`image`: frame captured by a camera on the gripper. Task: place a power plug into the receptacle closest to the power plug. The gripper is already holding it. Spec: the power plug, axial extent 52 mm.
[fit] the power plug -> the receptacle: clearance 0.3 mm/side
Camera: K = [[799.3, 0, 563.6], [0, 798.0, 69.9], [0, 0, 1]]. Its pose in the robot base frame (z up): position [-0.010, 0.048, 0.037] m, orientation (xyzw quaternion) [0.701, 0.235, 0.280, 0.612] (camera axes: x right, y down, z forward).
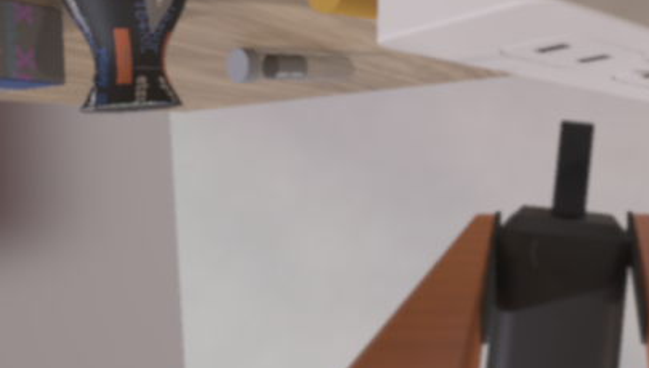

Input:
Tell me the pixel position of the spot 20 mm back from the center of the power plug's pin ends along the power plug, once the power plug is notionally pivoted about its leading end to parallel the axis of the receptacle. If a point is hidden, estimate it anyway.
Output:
x=579, y=228
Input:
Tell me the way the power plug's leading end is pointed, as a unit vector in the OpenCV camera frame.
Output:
[0.11, -0.99, 0.09]
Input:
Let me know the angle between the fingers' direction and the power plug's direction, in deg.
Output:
66
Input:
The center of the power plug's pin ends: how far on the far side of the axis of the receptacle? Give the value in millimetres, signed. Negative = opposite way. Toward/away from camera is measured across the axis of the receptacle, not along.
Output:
0.6
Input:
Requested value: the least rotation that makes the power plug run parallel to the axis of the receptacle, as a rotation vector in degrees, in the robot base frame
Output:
[-9, 1, -1]
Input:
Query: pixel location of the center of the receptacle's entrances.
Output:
x=573, y=53
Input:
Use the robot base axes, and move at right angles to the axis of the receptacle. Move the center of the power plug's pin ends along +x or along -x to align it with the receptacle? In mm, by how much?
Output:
0.7 mm -x
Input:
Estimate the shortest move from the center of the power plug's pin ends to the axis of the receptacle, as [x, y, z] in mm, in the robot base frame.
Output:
[-0.7, 0.1, -0.1]
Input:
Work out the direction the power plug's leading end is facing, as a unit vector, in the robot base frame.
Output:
[0.16, 0.14, -0.98]
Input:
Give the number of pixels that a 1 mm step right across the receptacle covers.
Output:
5.1
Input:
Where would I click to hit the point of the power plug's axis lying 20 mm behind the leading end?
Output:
x=566, y=227
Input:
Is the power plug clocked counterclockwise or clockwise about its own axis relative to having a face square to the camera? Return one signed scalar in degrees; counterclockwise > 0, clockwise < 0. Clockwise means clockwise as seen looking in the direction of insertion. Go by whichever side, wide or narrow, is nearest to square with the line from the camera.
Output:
-1
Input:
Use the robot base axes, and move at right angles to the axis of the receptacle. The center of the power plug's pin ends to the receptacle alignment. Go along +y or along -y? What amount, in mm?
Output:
0.1 mm +y
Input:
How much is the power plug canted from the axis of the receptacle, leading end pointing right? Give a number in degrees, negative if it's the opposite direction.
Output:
7
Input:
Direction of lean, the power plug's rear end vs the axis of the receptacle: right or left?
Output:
left
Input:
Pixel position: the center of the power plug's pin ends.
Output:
x=577, y=122
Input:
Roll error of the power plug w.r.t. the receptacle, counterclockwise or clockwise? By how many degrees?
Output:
40° clockwise
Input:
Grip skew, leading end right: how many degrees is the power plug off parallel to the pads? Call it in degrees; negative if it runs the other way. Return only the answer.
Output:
6
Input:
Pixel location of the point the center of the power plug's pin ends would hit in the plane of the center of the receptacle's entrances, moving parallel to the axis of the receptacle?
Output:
x=576, y=54
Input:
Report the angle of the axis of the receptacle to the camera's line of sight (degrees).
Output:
77
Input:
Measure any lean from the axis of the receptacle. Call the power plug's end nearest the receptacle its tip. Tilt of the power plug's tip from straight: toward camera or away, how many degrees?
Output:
Toward, 6°
